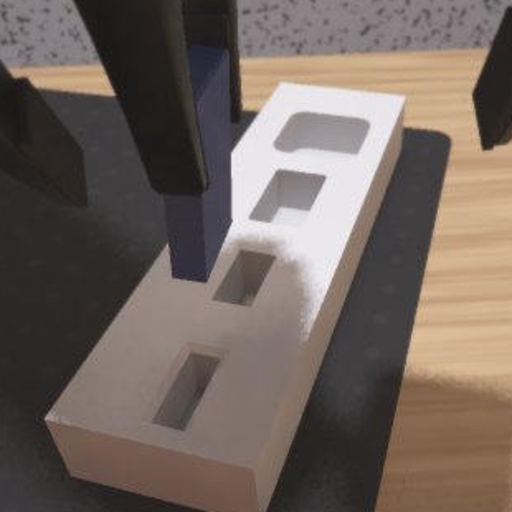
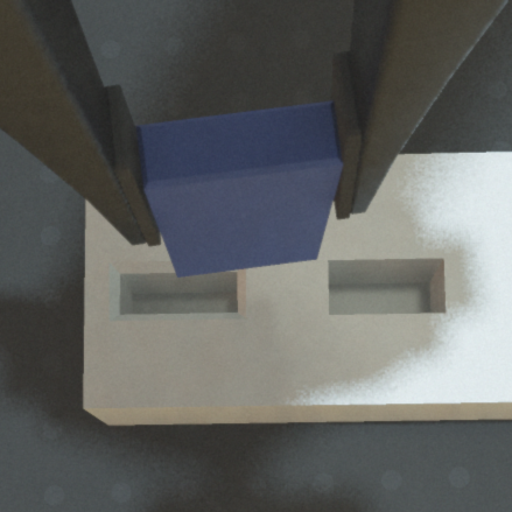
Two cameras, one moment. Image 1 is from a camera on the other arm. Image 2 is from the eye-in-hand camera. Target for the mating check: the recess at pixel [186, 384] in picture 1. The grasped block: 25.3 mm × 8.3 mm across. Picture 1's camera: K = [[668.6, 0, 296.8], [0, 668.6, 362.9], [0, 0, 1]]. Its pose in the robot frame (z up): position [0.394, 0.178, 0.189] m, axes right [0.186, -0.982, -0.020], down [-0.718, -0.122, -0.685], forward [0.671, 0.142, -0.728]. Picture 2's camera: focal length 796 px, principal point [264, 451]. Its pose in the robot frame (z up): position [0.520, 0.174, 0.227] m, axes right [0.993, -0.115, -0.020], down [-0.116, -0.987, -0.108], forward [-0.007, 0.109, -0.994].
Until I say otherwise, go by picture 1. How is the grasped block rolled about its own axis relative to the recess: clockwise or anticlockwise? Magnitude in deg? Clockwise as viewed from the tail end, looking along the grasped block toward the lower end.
anticlockwise, 7°

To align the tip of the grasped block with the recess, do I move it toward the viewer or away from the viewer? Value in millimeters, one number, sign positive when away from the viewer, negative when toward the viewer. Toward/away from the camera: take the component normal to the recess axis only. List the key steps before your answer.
Picture 1: lower end at [203, 250], recess at [186, 384]
Picture 2: lower end at [244, 247], recess at [177, 290]
Let g be the gap along the axis, d the offset away from picture 1's camera, and s the offset to the right in picture 1
s ≈ 10.3 mm
In picture 1 it looks 31.2 mm out along the axis: 0.68 g + 0.74 d - 0.03 s = 31.2
In picture 2 it looks 14.1 mm across the axis (right is positive): 0.99 d + 0.13 s = 14.1
Solving: g = 32.3 mm, d = 12.9 mm
So: -12.9
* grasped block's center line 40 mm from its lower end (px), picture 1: [194, 89]
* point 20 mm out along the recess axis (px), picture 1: [174, 330]
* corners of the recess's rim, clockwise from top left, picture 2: [118, 270], [236, 268], [237, 310], [117, 312]
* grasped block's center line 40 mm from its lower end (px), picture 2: [240, 155]
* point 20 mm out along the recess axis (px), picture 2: [164, 258]
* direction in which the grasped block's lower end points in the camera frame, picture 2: [-0.01, 0.04, 1.00]
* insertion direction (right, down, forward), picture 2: [0.02, 0.11, 0.99]
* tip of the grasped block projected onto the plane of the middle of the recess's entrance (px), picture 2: [250, 300]
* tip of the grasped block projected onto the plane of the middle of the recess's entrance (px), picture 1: [218, 344]

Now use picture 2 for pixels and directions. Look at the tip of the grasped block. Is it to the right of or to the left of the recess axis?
right
